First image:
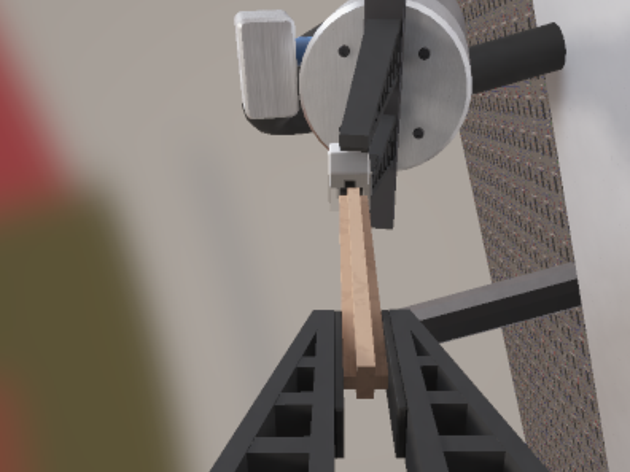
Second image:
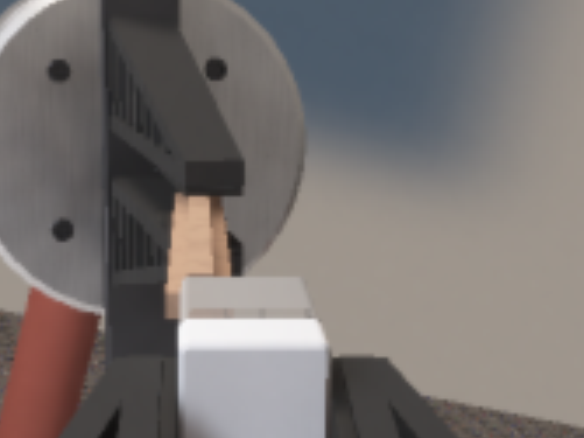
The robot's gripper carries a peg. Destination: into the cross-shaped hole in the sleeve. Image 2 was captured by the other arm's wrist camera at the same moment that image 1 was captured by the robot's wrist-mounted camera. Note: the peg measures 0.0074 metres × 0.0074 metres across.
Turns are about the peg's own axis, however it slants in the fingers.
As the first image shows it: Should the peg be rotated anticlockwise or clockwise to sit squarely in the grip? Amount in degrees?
0°
